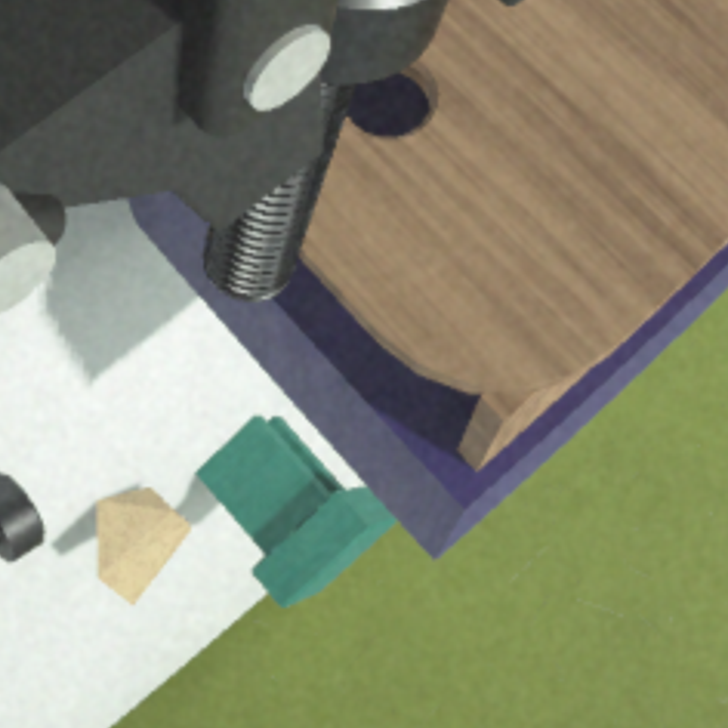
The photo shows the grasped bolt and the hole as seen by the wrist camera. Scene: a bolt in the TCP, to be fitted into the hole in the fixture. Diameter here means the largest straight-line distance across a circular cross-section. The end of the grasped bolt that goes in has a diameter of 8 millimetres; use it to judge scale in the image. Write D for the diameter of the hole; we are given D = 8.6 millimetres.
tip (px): (247, 263)
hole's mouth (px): (386, 94)
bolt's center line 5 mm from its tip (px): (255, 233)
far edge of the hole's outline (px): (385, 55)
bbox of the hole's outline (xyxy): [341, 55, 431, 134]
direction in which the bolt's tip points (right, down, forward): [-0.20, 0.55, 0.81]
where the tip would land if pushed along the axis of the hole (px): (249, 278)
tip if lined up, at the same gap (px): (388, 75)
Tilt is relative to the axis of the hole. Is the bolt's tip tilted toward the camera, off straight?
Yes.
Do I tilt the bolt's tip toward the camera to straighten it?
No.
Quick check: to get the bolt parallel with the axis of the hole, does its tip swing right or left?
right
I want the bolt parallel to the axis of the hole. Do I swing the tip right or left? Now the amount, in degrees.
right, 11°
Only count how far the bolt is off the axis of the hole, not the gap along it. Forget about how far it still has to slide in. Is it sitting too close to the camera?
Yes
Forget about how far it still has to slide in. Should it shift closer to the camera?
No
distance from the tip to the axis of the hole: 22.3 mm
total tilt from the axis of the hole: 14°
